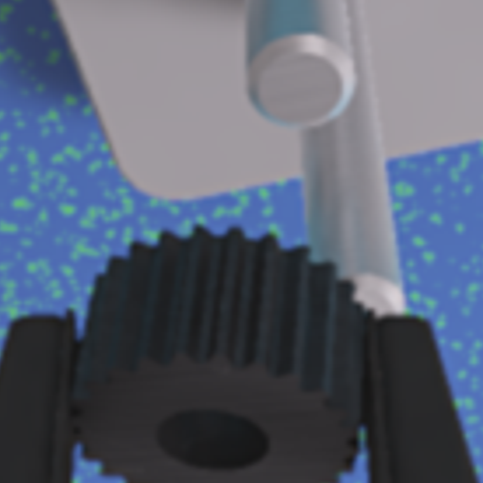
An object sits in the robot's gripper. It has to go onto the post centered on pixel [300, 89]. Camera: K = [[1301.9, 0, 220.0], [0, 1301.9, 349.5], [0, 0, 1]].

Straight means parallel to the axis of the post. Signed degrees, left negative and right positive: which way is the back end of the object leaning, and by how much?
-6°
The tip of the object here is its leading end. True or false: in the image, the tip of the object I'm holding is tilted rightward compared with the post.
True
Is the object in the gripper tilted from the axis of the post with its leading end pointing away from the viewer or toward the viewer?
Toward
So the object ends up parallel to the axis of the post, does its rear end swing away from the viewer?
No
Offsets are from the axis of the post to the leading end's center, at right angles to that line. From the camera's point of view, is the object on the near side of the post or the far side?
The far side.
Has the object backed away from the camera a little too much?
Yes
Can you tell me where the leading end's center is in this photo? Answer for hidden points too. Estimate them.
(227, 316)
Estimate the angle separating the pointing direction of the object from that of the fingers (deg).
6
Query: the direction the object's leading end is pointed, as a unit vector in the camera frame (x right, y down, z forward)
[0.10, -0.81, 0.58]
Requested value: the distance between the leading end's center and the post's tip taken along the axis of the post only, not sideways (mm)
11
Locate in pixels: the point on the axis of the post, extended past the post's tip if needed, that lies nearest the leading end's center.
(305, 162)
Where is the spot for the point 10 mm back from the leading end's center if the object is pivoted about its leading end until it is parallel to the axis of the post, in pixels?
(227, 396)
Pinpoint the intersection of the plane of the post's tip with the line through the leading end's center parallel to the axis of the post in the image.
(227, 241)
